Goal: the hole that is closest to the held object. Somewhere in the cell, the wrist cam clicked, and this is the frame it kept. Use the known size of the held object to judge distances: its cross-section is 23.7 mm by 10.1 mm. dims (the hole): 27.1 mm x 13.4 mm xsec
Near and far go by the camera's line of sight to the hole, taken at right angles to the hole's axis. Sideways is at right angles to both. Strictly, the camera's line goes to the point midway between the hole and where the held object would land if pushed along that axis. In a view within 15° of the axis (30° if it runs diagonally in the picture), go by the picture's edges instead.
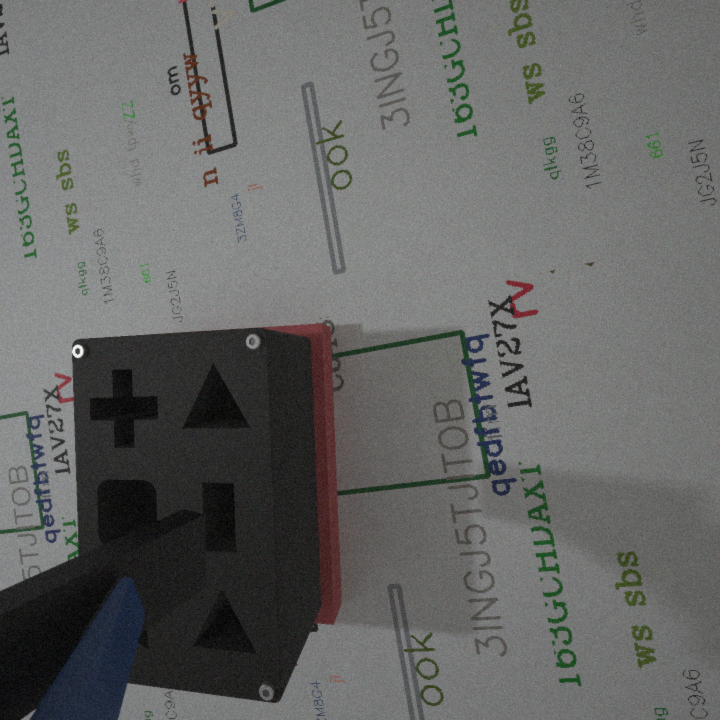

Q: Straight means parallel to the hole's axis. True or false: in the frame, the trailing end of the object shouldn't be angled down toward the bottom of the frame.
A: False
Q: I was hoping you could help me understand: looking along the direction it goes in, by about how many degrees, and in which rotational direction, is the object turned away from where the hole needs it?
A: 2° clockwise
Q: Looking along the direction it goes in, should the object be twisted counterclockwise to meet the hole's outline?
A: Yes.
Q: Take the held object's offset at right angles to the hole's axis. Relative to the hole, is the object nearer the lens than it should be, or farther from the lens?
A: Nearer
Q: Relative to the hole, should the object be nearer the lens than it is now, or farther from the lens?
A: Farther
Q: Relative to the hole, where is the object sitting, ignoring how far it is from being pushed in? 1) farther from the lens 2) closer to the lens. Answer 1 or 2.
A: 2
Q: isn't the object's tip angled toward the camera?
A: yes
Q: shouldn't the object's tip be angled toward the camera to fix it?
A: no
